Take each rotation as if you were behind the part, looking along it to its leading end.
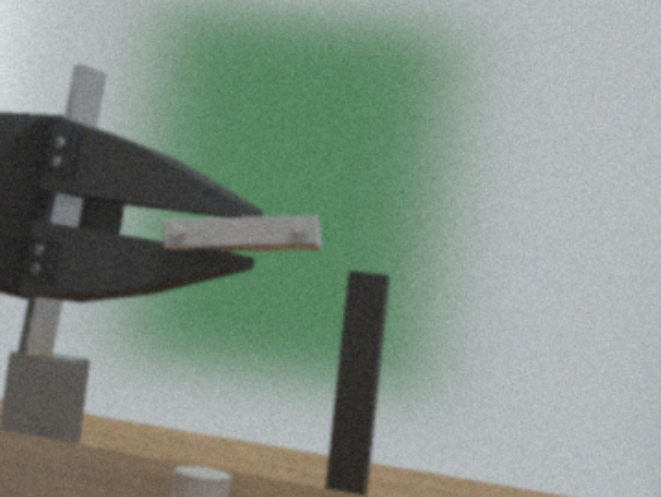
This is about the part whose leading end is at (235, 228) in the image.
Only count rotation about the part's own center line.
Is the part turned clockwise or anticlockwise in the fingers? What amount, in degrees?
11° clockwise

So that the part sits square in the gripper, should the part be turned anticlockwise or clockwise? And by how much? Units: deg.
11° anticlockwise
